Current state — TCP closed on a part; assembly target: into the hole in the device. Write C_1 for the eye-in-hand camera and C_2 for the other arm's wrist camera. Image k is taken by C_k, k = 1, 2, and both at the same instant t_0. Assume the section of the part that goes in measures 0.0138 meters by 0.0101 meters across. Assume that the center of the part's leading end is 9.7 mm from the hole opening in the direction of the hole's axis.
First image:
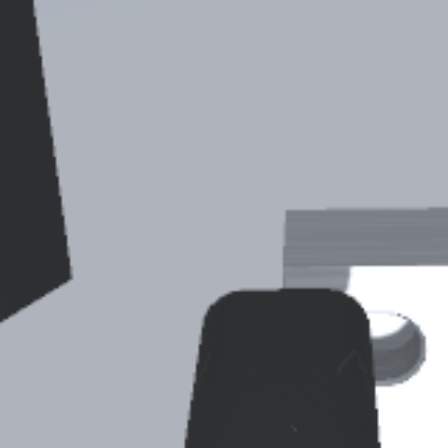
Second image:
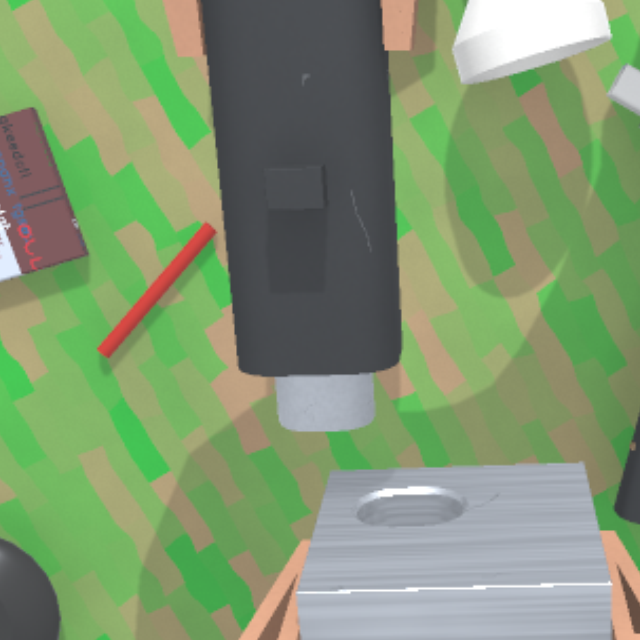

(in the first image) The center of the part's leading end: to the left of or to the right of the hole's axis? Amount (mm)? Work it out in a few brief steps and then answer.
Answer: Leading end at (287, 325), hole at (371, 349)
Gap along the axis ≈ 9.7 mm
Pushed straight in, it lands at (289, 294)
Its miss has a component of 81.7 px to the left
Scale that way ≈ 6.91 px/mm
Offset = 81.7 / 6.91 = 11.8 mm
So: Left, 11.8 mm
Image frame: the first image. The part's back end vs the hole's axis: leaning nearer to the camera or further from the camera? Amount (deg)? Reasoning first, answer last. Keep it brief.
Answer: Leading end at (287, 325)
30 mm back along its center line: (284, 431)
If it were straight, that would be at (282, 441)
The difference has a component of 9.2 px nearer to the camera
At about 7.08 px/mm, that's 9.2 / 7.08 = 1.3 mm
Its back end leans asin(1.3 / 30) = 2° that way, so its leading end points further from the camera
So: Nearer, 2 degrees
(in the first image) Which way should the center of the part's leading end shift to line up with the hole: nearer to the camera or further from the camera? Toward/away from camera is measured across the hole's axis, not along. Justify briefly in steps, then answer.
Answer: The first image: leading end at (287, 325), hole at (371, 349)
The second image: leading end at (327, 420), hole at (410, 506)
Let g be the gap along the axis, d the offset away from the first image's camera, and s the offset to the right in the first image
s ≈ -11.8 mm
In the first image it looks -4.0 mm out along the axis: 0.48 g + 0.88 d + 0.05 s = -4.0
In the second image it looks 13.1 mm out along the axis: 0.9 g - 0.43 d - 0.03 s = 13.1
Solving: g = 9.8 mm, d = -9.2 mm
So: Further
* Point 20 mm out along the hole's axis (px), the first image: (375, 420)
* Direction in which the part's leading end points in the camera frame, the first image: [0.00, -0.45, 0.89]
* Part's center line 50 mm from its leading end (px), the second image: (299, 52)
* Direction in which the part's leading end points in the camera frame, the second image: [0.03, 0.94, 0.35]
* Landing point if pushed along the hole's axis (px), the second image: (333, 482)
